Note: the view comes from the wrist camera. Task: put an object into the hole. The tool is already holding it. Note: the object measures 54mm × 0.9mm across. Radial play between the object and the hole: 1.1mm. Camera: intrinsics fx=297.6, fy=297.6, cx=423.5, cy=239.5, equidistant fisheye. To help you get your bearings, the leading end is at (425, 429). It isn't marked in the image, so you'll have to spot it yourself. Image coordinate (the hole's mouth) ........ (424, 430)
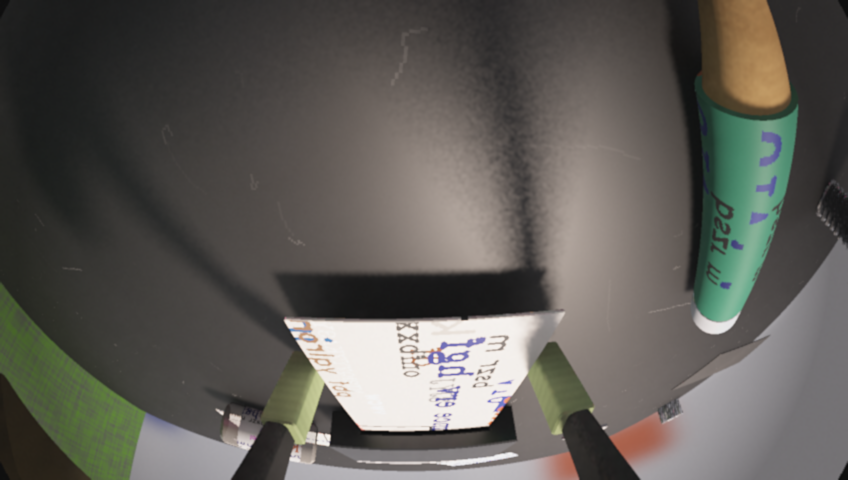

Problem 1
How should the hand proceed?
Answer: It's lined up and straight, so guide it straight in.
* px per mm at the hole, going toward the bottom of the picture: 2.1
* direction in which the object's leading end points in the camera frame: [0.00, 0.76, 0.65]
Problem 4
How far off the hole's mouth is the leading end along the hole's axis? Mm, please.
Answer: Unclear from nearly end-on: about 0 to 12 mm. A look from the side would help.
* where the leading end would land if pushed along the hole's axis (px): (425, 430)
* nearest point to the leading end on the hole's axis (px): (424, 429)
